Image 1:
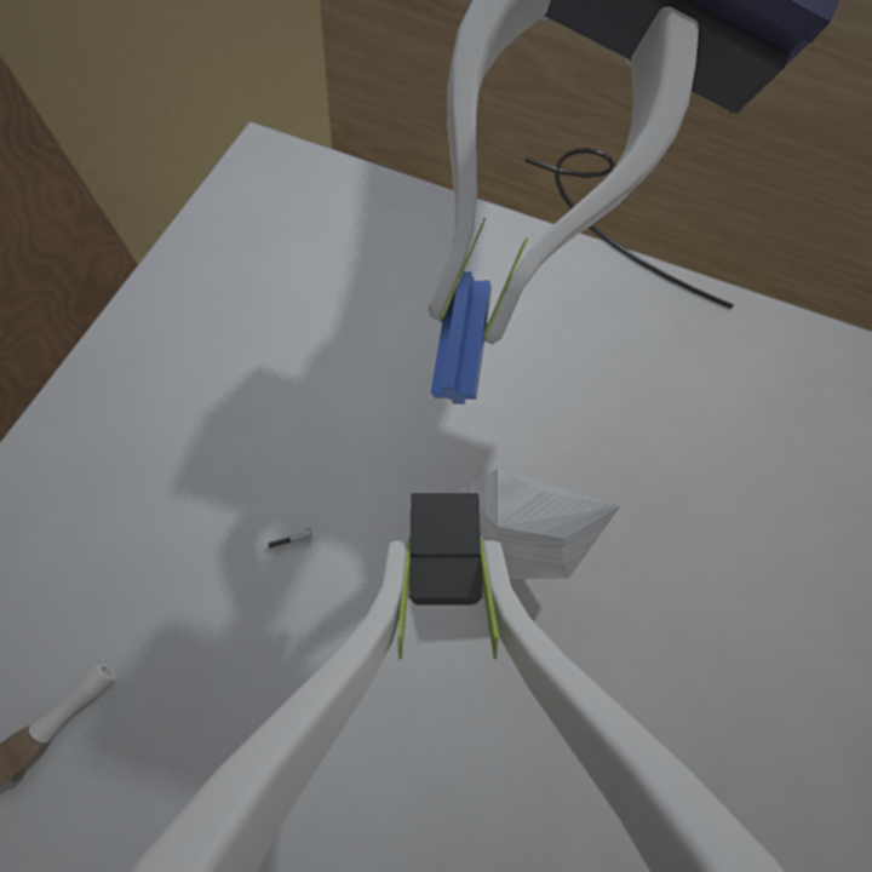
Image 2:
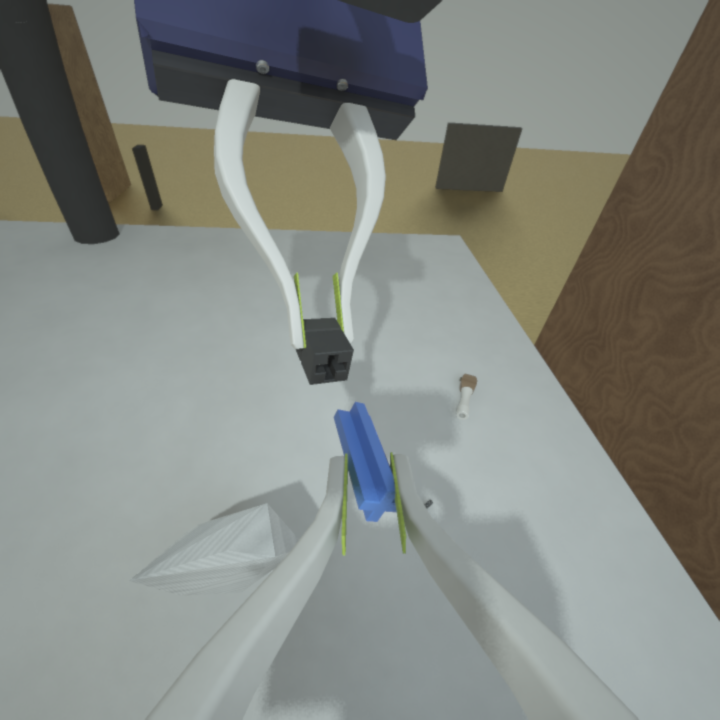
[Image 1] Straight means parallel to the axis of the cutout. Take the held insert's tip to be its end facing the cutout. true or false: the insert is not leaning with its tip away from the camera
false
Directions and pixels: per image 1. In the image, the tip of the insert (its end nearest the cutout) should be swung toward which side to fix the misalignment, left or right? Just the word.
right
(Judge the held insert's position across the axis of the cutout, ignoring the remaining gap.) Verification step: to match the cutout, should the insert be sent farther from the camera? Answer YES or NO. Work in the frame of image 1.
YES
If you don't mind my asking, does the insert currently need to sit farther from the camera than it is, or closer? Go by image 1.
farther
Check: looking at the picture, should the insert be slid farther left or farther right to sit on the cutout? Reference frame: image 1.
Farther left
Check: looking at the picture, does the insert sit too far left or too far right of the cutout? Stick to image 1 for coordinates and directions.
Too far right
